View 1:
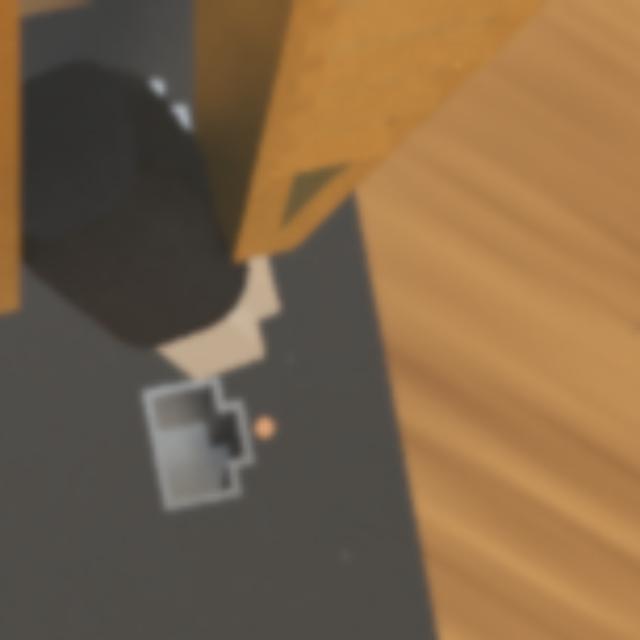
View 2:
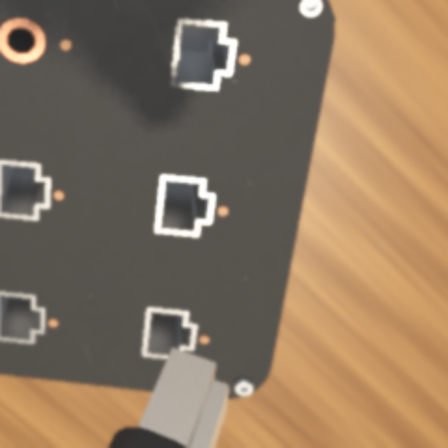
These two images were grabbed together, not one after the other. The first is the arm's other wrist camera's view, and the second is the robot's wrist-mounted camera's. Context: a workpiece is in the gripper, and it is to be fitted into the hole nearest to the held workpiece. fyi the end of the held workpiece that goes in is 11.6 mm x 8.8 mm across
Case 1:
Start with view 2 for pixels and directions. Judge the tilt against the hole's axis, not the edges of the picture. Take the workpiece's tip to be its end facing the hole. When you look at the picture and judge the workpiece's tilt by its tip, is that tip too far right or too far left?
The tip is too far right.
